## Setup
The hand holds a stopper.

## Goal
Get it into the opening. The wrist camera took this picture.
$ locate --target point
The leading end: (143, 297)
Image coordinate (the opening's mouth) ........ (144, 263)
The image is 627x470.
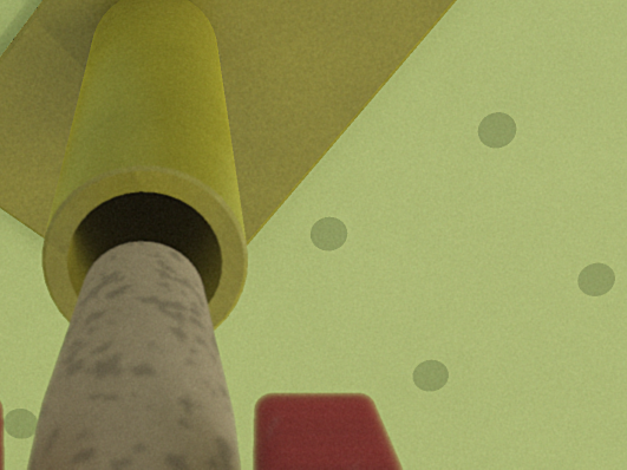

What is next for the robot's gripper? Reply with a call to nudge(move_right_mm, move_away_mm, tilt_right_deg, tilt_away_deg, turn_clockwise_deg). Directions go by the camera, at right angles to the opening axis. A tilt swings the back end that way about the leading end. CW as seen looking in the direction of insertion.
nudge(0.0, 0.0, 0, 0, 0)
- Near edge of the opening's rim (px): (147, 191)
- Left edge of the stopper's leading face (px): (82, 294)
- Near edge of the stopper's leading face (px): (145, 241)
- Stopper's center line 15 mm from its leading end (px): (138, 386)
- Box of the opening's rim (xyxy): [67, 191, 222, 333]
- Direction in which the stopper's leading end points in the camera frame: [0.03, -0.26, 0.96]
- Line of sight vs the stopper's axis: 28°
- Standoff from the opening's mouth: 7.1 mm
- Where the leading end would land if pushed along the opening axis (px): (144, 263)
